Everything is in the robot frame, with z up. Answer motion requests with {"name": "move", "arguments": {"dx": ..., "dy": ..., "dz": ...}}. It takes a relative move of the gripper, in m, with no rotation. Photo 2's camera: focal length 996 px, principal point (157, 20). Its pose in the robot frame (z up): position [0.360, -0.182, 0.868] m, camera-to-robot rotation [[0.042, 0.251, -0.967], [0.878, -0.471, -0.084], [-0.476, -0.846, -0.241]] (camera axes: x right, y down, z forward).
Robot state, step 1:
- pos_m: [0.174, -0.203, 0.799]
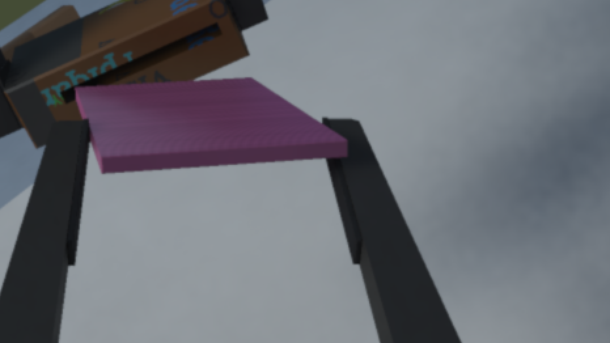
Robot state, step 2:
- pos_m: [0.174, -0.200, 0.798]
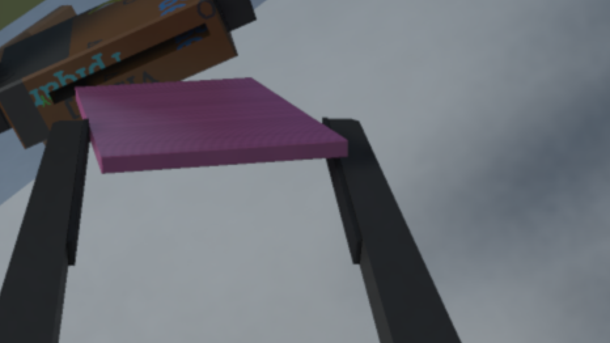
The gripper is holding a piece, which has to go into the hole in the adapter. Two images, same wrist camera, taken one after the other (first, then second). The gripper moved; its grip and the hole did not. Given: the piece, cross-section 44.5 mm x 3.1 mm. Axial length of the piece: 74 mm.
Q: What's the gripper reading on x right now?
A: 0.174
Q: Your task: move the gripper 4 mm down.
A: {"name": "move", "arguments": {"dx": 0.000, "dy": 0.000, "dz": -0.004}}
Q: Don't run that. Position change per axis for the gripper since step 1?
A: [0.000, 0.003, -0.001]
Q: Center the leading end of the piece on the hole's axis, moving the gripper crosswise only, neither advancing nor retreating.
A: {"name": "move", "arguments": {"dx": 0.000, "dy": -0.007, "dz": 0.006}}
